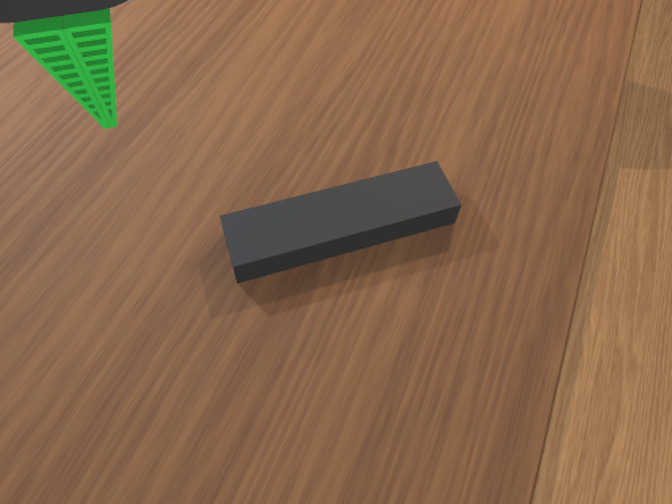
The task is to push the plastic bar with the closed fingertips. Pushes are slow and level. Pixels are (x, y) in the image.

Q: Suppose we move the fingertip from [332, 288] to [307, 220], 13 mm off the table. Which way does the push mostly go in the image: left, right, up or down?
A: up

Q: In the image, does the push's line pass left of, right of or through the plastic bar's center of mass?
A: Left of it

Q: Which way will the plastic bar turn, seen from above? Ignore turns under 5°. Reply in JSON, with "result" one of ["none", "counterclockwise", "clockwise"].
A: {"result": "clockwise"}
